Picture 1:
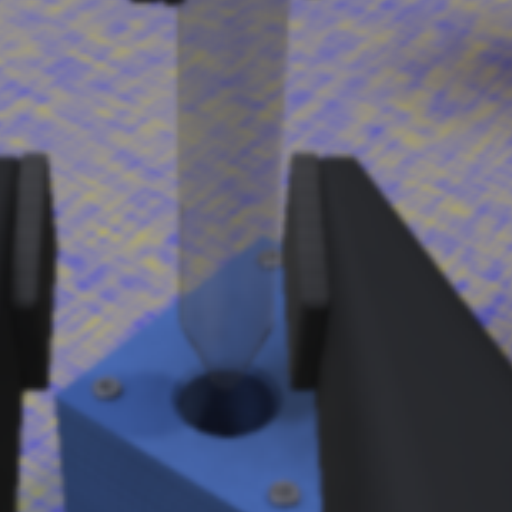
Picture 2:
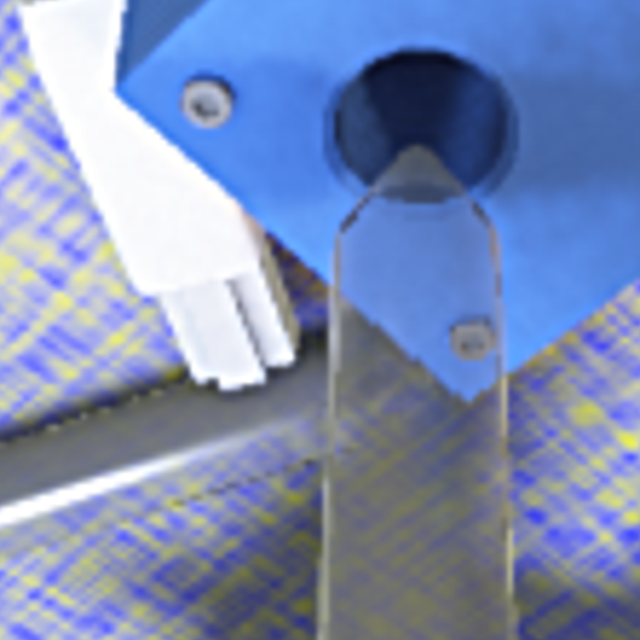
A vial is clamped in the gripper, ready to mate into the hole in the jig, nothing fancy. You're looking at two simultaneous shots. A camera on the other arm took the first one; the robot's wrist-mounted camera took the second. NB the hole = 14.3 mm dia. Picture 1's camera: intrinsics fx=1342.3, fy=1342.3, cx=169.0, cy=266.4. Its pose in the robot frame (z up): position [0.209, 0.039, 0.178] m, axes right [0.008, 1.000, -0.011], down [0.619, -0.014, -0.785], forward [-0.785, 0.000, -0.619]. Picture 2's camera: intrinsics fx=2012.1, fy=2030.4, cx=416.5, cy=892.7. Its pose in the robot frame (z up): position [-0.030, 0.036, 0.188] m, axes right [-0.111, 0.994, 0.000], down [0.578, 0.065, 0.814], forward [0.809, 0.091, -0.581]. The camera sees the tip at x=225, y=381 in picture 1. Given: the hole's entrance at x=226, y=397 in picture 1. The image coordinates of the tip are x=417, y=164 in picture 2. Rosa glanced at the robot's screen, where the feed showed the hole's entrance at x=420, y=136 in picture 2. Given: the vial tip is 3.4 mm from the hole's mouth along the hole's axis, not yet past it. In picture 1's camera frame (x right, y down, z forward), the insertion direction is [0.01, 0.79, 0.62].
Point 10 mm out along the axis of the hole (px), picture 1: x=227, y=346
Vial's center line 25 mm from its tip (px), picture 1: x=228, y=243
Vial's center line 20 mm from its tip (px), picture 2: x=417, y=326
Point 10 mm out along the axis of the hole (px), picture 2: x=420, y=212
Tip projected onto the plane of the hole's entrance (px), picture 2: x=417, y=138
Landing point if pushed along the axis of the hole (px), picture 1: x=225, y=399
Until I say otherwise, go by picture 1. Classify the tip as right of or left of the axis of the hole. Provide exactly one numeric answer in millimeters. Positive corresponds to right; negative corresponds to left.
-0.3
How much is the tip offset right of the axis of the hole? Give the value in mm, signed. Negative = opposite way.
-0.3
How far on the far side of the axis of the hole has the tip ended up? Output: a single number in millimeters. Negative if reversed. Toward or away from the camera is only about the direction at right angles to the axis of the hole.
-0.3
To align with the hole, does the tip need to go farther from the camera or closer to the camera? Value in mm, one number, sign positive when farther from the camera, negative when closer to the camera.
0.3
